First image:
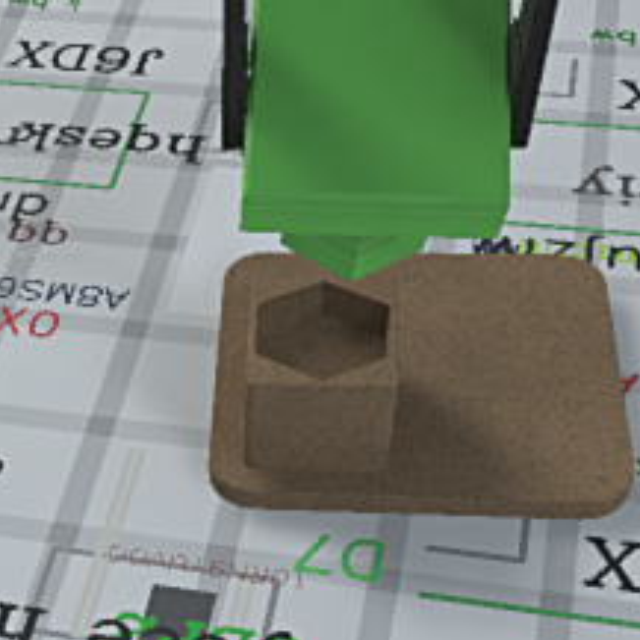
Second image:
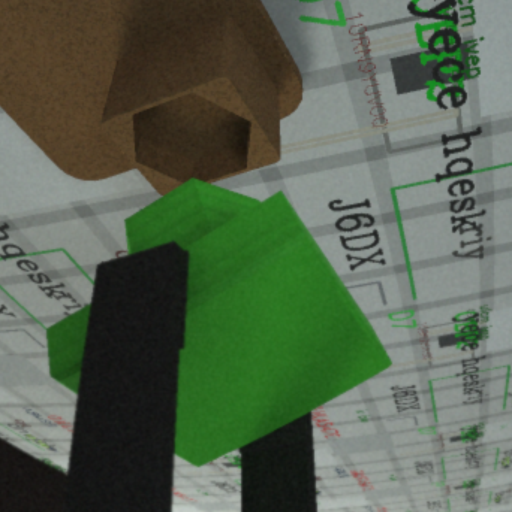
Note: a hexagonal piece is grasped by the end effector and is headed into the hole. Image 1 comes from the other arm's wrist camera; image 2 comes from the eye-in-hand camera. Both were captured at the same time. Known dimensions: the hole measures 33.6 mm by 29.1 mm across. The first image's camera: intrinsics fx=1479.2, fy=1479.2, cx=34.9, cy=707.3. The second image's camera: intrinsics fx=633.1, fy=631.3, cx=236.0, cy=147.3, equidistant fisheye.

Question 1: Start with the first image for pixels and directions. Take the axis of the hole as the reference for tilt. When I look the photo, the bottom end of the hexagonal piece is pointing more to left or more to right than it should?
left

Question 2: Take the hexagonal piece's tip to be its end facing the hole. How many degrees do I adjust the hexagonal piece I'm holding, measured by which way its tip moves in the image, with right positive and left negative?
3°

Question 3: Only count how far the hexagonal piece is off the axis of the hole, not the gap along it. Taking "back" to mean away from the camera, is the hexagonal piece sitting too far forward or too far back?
too far forward

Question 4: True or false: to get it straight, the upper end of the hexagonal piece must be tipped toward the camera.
False

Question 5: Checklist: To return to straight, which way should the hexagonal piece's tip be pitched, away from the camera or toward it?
The tip should be pitched 20° toward the camera.

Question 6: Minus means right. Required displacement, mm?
3.8 mm
